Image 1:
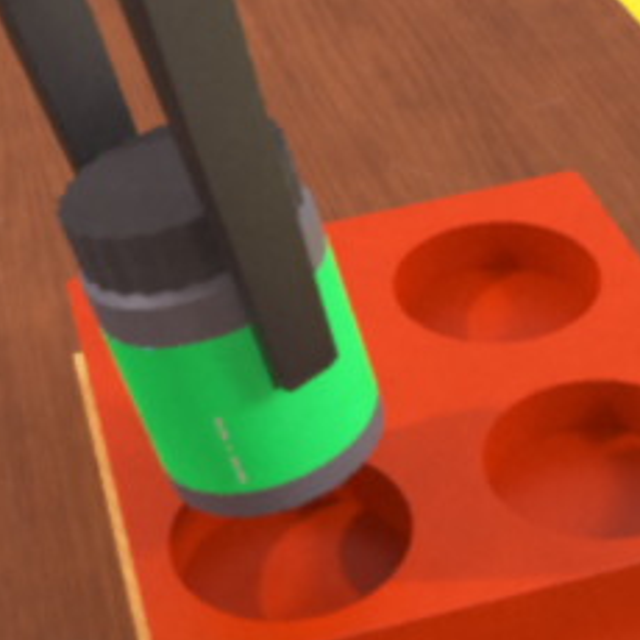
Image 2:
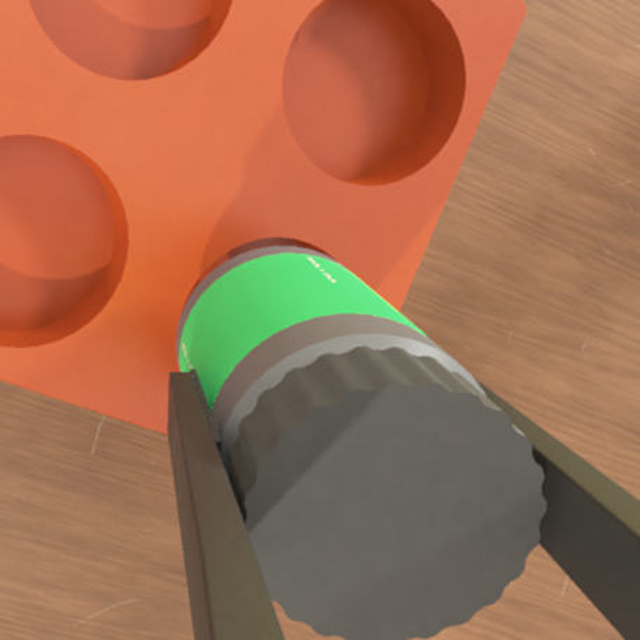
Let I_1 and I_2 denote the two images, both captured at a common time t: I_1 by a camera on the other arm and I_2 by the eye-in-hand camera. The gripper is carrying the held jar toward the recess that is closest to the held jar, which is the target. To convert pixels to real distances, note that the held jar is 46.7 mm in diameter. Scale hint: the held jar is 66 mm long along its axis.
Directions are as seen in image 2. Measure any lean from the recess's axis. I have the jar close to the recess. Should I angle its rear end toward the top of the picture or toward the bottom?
Top

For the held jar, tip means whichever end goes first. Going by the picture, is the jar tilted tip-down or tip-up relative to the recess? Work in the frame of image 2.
tip-up

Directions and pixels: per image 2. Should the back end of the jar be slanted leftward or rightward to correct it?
It should be slanted rightward.

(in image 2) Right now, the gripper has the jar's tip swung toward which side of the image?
Right

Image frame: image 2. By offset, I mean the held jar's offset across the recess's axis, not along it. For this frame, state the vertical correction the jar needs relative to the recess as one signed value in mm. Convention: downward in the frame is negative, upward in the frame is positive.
-4 mm

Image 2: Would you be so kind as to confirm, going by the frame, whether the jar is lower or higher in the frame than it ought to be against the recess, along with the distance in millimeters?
Higher, 4 mm

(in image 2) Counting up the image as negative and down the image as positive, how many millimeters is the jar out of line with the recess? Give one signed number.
-4 mm

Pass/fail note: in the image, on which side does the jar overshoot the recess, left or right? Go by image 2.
Left

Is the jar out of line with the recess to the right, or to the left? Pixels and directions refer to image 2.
left

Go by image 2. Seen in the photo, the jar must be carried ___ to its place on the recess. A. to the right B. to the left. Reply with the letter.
A
